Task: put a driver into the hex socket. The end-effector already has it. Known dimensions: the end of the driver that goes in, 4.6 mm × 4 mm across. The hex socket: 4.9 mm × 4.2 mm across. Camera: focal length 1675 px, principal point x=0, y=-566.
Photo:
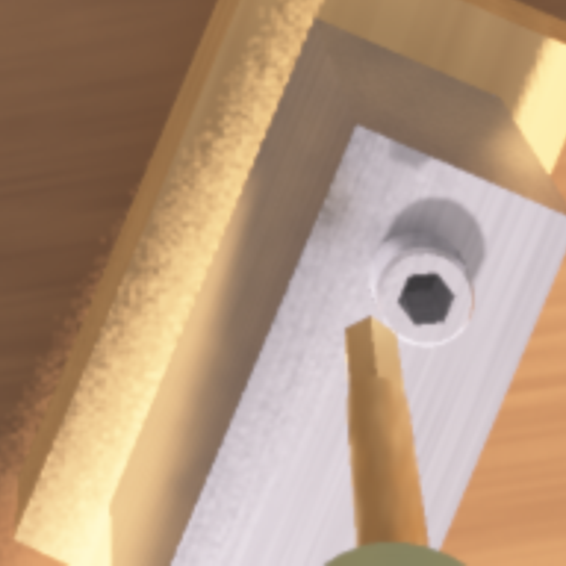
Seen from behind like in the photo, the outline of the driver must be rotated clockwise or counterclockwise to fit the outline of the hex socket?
clockwise
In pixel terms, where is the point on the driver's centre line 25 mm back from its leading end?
x=390, y=528
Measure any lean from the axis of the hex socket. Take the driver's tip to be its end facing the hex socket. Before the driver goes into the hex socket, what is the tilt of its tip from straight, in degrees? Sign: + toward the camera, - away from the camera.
-5°
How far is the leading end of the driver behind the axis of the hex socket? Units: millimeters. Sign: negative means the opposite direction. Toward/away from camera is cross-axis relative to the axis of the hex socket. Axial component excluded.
-2
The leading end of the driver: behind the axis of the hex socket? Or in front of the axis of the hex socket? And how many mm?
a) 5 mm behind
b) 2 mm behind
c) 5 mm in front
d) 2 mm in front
d
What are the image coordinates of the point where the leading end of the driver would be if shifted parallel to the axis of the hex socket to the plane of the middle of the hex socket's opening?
x=355, y=294
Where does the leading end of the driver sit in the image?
x=370, y=343
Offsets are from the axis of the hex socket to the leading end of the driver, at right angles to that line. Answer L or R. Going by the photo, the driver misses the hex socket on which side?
L
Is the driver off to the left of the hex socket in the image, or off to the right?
It's off to the left.
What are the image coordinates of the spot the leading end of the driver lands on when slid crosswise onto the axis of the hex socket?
x=445, y=347
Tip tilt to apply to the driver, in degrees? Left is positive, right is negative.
+5°
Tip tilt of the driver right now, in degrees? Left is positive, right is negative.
-5°
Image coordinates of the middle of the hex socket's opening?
x=426, y=299
